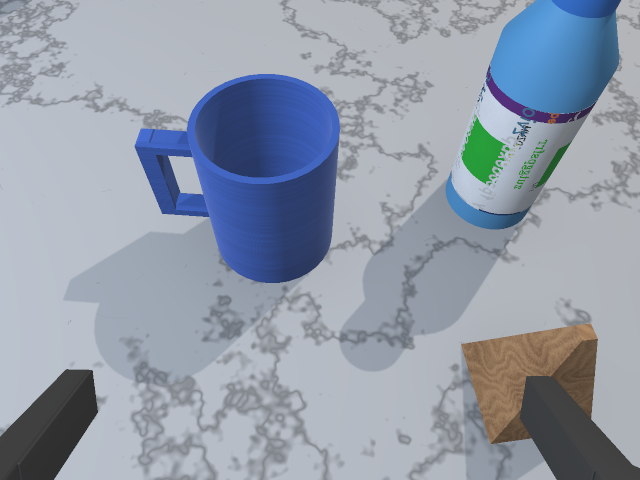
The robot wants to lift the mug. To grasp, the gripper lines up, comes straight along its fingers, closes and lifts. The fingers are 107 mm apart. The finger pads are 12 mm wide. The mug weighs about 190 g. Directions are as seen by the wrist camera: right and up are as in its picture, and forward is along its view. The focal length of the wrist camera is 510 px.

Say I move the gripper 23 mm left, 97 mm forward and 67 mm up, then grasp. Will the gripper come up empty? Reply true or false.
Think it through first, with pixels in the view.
Open fingertips: (139, 172) and (382, 177)
Their height above the table: 83 mm
Way in: clear.
The fingers overlap it by 12 mm from their tips.
They meet a corner or a slope.
That's too steep for friction to hold.
Answer: true
